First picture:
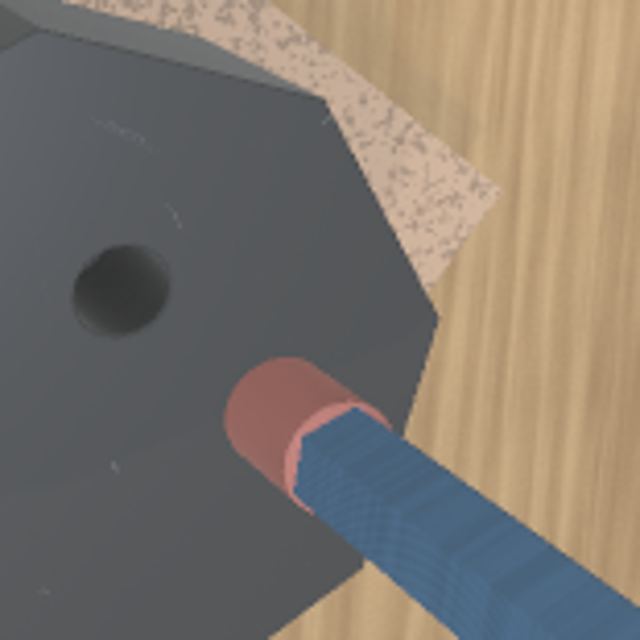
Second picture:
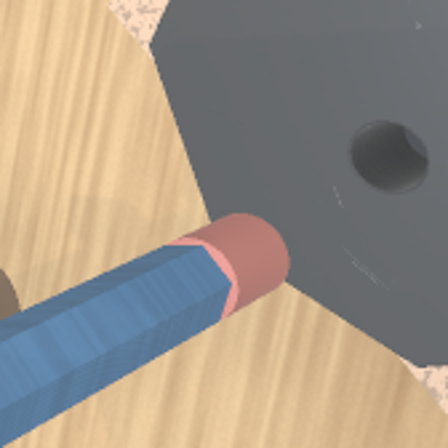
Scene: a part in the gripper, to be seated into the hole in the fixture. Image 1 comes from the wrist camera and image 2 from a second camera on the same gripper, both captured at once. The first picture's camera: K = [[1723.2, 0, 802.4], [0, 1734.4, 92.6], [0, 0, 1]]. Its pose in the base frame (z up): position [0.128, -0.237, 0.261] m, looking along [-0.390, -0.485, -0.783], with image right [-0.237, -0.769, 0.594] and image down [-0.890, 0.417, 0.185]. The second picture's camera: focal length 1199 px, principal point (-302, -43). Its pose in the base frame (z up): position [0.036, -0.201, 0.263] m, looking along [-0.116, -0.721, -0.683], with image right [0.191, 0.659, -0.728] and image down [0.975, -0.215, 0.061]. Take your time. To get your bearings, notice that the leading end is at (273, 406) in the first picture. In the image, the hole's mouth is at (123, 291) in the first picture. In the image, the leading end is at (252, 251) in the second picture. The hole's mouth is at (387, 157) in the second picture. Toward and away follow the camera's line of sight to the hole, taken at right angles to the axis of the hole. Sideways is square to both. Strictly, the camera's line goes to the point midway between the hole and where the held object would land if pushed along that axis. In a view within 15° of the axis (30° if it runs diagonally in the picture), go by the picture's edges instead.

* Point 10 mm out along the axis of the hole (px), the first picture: (153, 321)
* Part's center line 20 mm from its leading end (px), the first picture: (385, 494)
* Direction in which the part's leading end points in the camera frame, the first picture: [-0.62, -0.17, 0.76]
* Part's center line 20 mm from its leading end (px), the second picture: (157, 300)
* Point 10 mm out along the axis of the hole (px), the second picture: (360, 171)
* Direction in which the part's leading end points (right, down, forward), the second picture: [0.75, -0.07, 0.65]
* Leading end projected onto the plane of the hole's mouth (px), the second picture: (385, 177)
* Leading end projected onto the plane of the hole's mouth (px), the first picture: (121, 265)
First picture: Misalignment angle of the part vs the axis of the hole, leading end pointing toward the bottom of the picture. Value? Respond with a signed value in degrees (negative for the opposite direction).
1
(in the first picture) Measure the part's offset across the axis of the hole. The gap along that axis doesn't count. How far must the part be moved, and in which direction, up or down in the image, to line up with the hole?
3 mm down
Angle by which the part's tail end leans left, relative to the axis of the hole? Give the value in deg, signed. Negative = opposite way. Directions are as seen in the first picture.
-2
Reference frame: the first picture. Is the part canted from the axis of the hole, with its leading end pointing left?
Yes
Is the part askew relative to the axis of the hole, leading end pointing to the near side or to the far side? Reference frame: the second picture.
Near side
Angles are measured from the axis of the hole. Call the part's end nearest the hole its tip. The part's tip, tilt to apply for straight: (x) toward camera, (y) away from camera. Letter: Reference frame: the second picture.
y
